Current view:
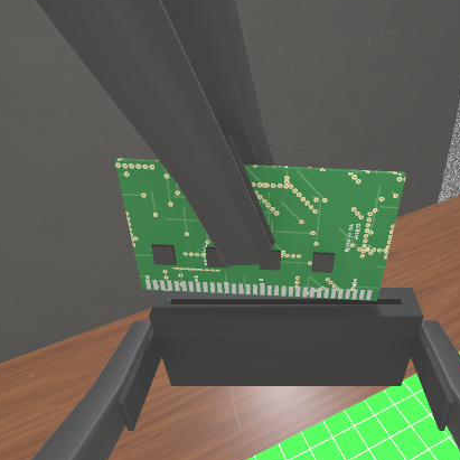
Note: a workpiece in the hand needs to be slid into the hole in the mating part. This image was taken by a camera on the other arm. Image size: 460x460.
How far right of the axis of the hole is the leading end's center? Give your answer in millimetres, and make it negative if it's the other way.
-7.5
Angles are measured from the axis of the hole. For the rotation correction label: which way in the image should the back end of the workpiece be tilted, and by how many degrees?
Left, 3°
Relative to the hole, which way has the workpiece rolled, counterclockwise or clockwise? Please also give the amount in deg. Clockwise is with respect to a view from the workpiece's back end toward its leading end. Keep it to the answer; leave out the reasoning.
Clockwise, 1°
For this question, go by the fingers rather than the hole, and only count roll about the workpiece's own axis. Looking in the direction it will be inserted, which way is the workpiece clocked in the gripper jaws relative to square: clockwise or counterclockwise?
Counterclockwise
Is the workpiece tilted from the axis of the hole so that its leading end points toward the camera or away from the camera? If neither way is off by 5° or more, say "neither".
neither
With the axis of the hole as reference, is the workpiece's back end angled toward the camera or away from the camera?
Away
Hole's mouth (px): (286, 301)
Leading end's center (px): (260, 294)
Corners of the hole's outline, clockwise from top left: (175, 299), (397, 299), (398, 303), (173, 303)
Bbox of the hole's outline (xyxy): [173, 299, 398, 303]
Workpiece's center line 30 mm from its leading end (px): (260, 198)
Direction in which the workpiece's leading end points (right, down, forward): [-0.04, 0.84, 0.53]
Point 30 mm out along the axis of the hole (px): (286, 213)
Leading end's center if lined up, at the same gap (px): (286, 293)
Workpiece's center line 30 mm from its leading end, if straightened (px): (254, 202)
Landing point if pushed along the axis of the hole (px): (260, 301)
